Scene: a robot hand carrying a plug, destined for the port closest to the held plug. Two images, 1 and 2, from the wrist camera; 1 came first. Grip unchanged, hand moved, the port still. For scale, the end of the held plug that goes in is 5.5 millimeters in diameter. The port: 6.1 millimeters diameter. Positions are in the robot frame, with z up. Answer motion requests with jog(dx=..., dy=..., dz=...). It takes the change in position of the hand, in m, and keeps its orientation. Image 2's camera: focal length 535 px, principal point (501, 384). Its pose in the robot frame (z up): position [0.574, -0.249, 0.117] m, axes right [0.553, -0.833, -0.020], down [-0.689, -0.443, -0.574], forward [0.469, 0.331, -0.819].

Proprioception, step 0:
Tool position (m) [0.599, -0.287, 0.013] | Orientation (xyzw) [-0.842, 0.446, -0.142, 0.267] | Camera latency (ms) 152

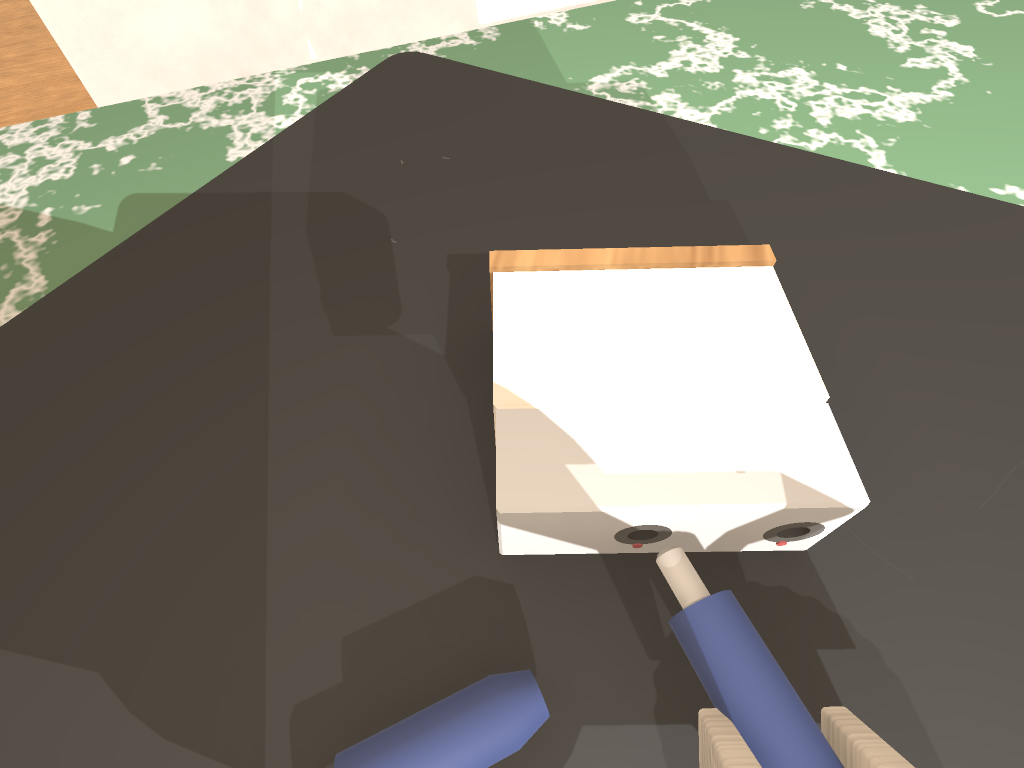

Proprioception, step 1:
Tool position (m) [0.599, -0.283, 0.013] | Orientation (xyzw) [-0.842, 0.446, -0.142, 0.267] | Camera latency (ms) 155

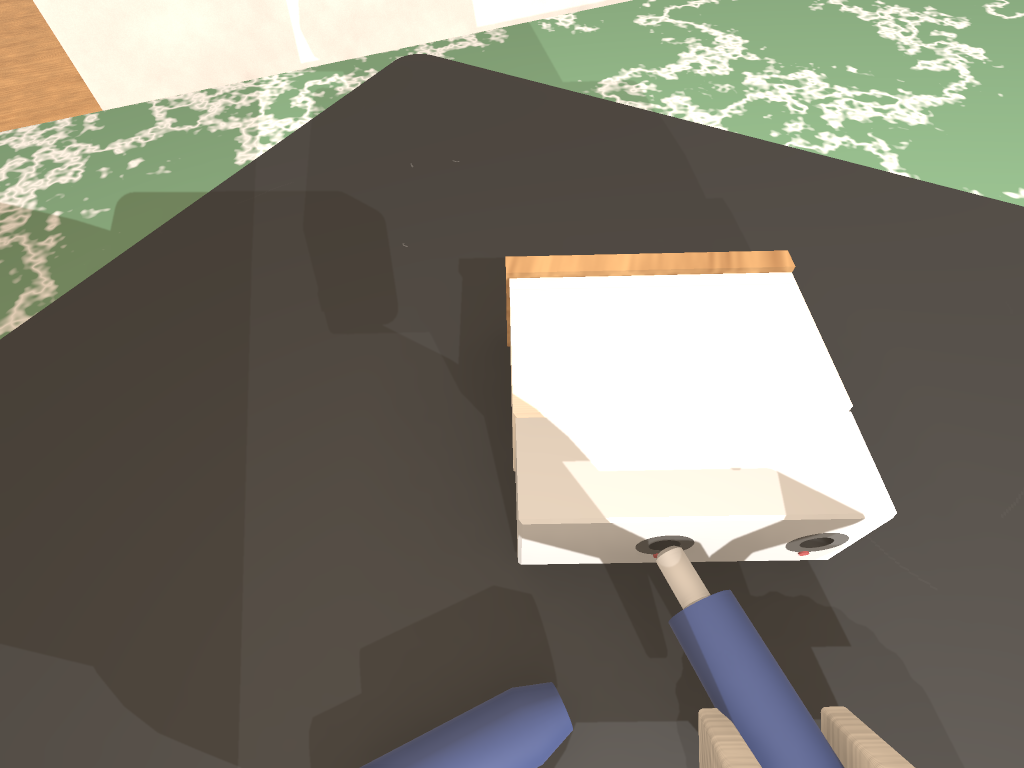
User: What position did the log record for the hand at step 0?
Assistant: [0.599, -0.287, 0.013]

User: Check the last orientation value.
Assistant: [-0.842, 0.446, -0.142, 0.267]
